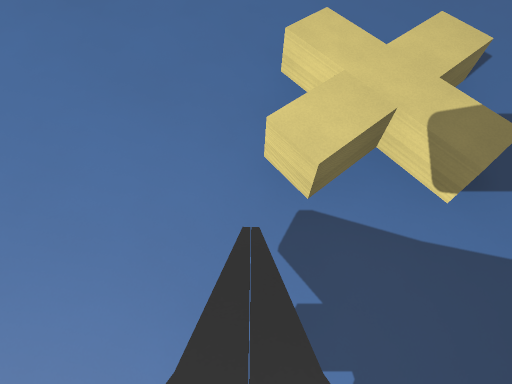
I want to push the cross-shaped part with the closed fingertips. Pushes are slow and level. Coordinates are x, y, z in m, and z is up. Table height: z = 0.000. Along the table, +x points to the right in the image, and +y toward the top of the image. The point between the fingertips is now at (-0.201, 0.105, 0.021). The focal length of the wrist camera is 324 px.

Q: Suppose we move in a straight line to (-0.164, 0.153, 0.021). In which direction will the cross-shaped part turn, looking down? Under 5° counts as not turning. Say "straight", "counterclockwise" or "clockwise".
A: straight

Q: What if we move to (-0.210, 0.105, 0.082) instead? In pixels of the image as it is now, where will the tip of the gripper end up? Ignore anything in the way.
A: (197, 111)
